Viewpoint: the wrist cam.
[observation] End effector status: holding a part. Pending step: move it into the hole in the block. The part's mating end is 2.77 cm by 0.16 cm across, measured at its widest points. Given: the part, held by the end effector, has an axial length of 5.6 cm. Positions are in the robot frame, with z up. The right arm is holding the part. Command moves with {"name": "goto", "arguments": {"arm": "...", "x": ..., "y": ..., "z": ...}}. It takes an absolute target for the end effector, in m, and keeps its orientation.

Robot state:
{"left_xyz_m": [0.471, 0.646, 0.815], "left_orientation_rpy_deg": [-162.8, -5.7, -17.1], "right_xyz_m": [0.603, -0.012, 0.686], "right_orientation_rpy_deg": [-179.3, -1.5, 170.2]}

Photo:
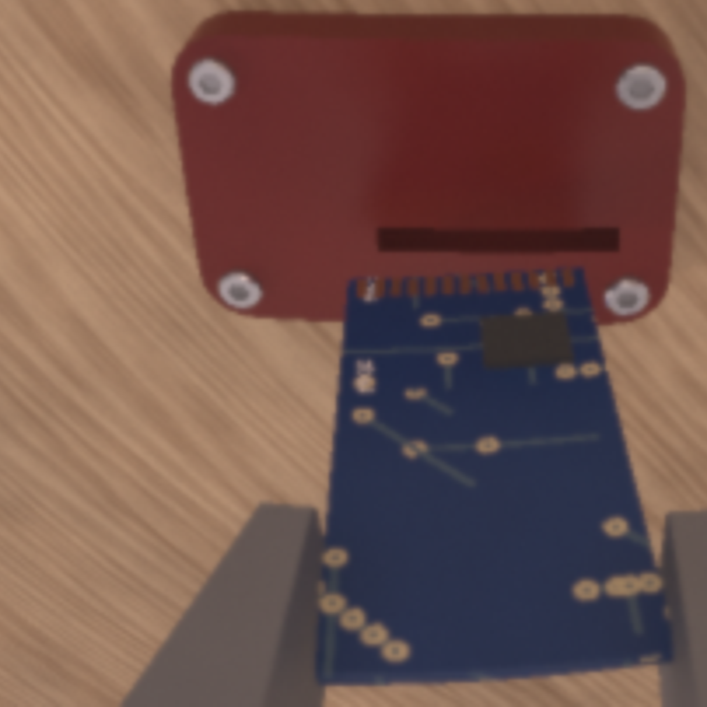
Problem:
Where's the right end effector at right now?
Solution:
[0.603, -0.012, 0.686]
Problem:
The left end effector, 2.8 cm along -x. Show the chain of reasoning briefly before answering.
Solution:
Now at [0.471, 0.646, 0.815]
Move by [-0.028, 0.000, 0.000]
x: 0.471 - 0.028 = 0.443
y: 0.646 + 0.000 = 0.646
z: 0.815 + 0.000 = 0.815
Answer: {"name": "goto", "arguments": {"arm": "left", "x": 0.443, "y": 0.646, "z": 0.815}}
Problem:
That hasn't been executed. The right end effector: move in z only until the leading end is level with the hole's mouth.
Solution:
{"name": "goto", "arguments": {"arm": "right", "x": 0.603, "y": -0.012, "z": 0.680}}
